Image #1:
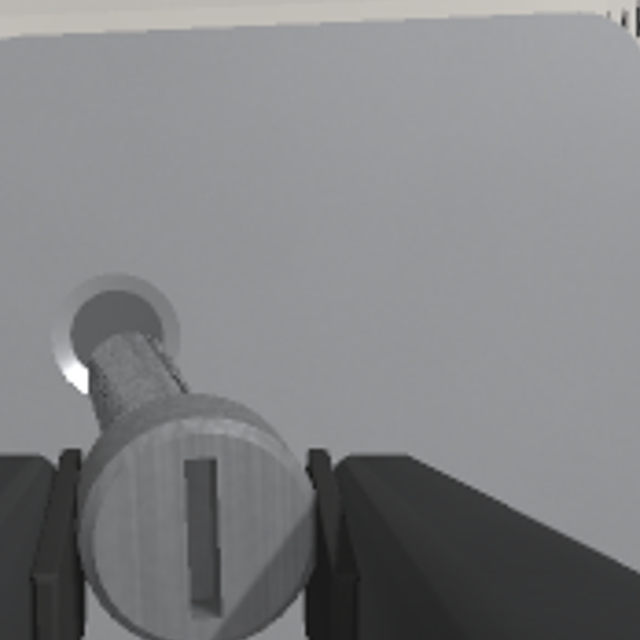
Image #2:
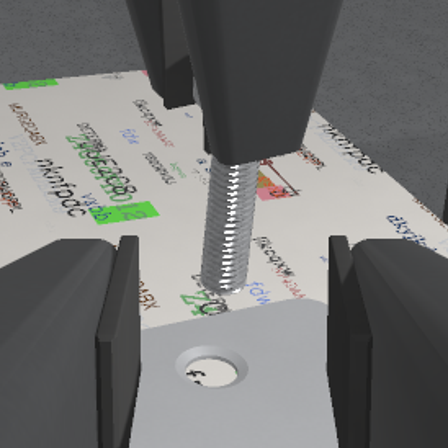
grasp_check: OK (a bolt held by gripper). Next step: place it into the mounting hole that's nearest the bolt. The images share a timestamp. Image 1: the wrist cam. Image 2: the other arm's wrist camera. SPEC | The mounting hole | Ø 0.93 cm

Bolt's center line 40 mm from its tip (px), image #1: [194, 520]
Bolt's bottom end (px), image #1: [129, 374]
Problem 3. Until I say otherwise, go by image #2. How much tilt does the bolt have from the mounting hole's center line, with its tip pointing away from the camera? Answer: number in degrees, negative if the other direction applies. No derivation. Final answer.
9
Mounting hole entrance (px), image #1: [116, 337]
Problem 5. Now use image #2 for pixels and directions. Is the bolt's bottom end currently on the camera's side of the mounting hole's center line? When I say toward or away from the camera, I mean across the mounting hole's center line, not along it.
Yes
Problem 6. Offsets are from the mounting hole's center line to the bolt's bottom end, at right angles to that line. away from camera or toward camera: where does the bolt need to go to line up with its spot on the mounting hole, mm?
away from camera, 1.9 mm
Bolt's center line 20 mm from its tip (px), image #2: [233, 185]
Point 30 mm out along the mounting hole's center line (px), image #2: [223, 216]
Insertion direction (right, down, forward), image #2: [-0.07, 0.92, 0.39]
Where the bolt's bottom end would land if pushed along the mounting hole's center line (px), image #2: [215, 373]
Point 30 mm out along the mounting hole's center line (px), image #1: [98, 397]
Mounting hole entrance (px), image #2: [211, 366]
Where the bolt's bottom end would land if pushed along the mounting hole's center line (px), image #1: [137, 339]
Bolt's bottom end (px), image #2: [223, 280]
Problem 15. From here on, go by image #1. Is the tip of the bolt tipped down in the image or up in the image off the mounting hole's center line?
Up
